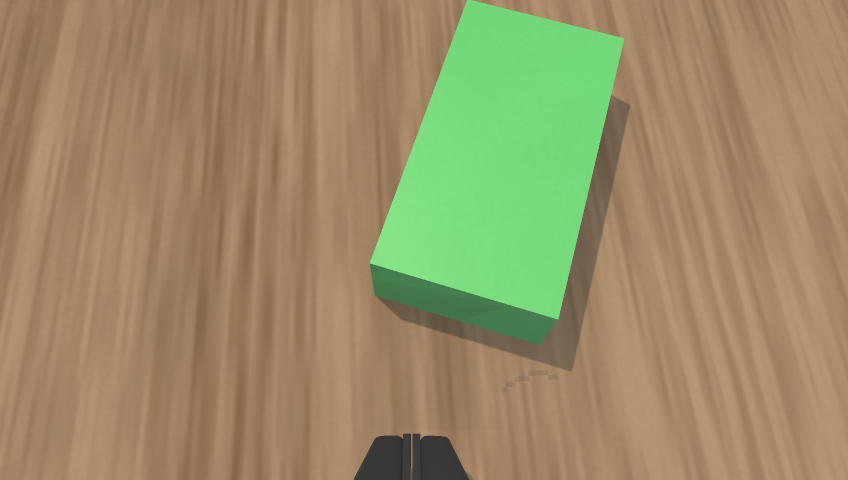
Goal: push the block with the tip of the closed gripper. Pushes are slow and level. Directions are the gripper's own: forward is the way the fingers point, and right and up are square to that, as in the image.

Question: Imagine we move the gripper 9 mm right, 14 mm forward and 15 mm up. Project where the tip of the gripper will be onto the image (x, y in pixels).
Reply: (479, 285)

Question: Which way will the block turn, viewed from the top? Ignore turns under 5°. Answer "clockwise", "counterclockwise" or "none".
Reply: none
